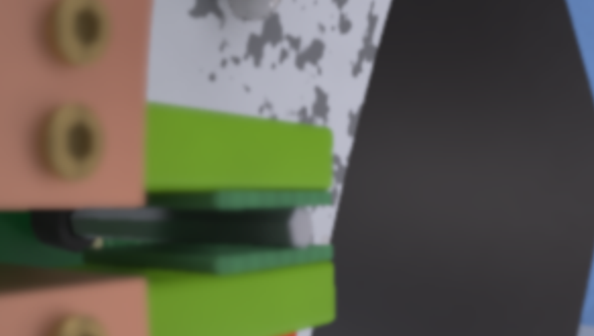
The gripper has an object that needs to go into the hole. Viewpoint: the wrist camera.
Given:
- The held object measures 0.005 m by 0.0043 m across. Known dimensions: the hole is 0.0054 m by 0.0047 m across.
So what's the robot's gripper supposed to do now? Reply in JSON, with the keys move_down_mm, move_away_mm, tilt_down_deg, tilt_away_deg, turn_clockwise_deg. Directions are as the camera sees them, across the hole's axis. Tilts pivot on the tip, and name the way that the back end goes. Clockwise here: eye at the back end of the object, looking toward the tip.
{"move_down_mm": 0.0, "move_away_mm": 0.1, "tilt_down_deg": 6, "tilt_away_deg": 1, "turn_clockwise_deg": -2}
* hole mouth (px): (80, 221)
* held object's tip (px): (81, 220)
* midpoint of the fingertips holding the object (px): (262, 223)
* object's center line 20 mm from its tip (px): (175, 224)
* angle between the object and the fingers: 90 deg
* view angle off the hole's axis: 38 deg
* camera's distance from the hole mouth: 11.5 cm
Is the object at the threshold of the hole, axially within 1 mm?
yes
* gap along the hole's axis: 0.3 mm
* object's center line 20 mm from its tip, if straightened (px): (175, 239)
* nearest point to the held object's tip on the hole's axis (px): (82, 221)
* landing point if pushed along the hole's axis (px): (80, 220)
